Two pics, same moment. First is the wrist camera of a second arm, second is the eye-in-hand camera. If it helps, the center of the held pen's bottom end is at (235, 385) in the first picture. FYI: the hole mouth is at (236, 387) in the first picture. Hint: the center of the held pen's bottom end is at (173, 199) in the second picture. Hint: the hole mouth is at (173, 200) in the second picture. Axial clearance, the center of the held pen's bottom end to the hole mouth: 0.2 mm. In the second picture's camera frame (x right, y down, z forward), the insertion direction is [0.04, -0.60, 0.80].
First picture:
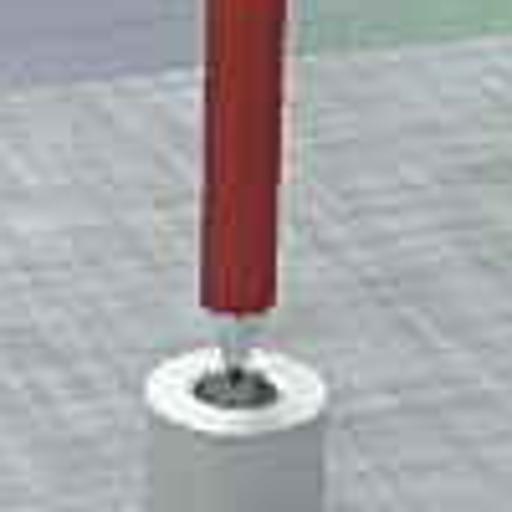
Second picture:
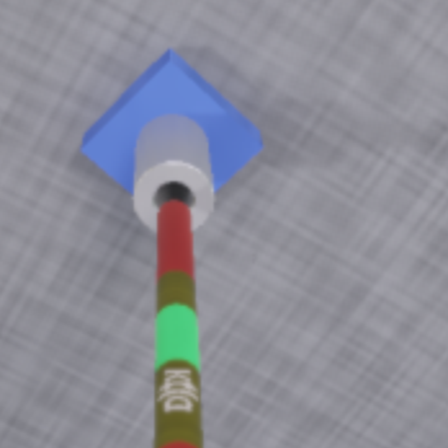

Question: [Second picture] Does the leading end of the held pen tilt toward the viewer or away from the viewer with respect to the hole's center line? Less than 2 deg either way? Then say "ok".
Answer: ok
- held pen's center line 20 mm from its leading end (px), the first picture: (240, 195)
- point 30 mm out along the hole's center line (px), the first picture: (246, 96)
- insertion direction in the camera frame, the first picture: [-0.02, 0.88, 0.48]
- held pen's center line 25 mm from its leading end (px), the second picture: (175, 248)
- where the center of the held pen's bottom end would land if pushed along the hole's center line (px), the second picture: (173, 199)
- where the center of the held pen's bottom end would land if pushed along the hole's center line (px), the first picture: (235, 386)
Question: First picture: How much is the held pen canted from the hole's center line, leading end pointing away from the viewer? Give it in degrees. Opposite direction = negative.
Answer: 0
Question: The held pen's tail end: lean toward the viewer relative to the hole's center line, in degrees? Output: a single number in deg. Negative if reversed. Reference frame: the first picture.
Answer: 0
